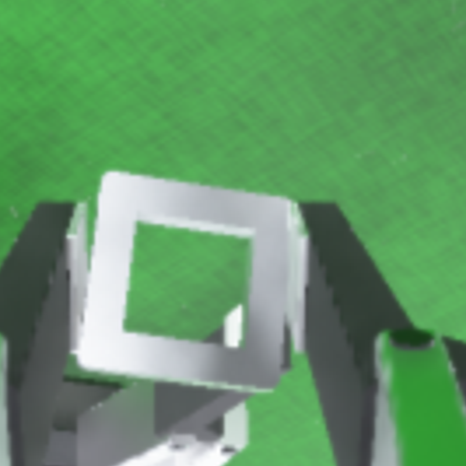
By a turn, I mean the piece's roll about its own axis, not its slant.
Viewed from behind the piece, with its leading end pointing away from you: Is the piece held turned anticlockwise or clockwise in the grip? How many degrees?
Clockwise, 6°
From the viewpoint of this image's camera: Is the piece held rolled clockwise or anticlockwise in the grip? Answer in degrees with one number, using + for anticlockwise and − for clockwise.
-6
